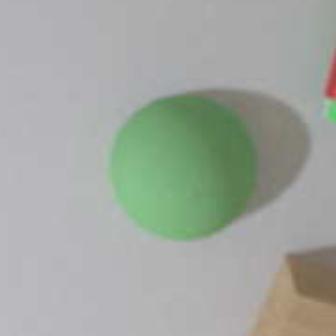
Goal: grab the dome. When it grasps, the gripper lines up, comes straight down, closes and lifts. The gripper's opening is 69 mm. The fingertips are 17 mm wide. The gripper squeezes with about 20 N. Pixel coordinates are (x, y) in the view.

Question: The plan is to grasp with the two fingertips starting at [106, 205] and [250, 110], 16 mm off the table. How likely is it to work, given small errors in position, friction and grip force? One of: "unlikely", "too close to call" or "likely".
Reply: too close to call
